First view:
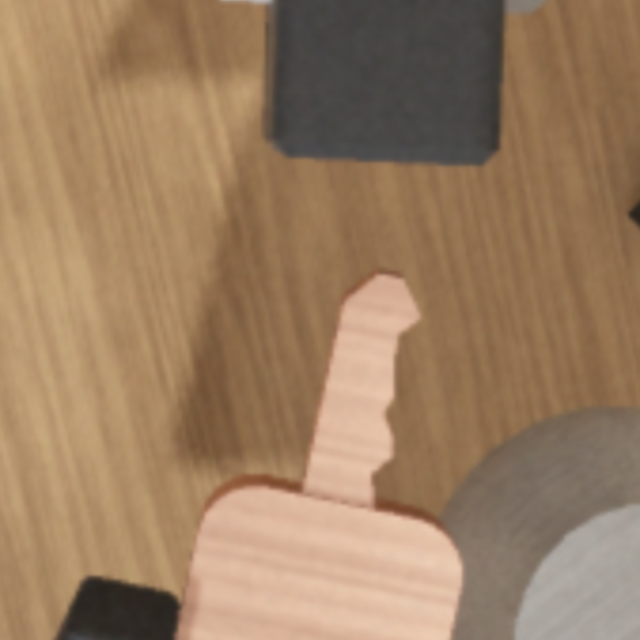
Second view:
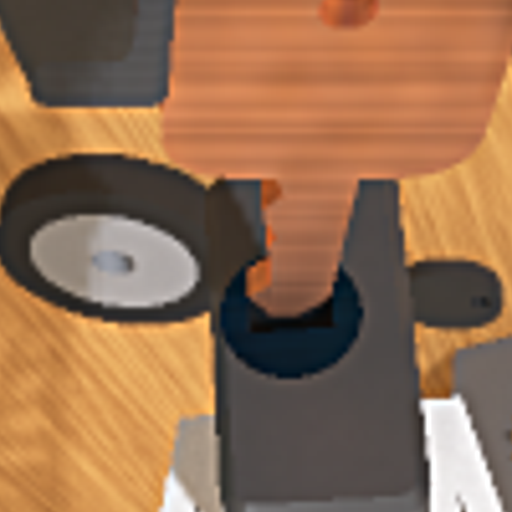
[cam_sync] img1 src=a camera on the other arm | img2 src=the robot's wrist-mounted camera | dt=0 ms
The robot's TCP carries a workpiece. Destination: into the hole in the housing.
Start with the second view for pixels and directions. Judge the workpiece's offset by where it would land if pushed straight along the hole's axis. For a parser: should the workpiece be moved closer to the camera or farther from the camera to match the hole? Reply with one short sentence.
It should be moved farther from the camera.
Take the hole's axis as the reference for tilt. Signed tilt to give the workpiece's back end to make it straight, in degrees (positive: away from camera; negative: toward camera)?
-6°
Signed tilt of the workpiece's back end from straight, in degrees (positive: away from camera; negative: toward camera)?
+6°
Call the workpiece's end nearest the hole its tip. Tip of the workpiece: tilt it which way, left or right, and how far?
10° to the right
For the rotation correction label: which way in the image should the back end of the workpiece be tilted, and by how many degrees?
Left, 10°
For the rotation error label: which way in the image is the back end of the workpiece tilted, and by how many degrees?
Right, 10°
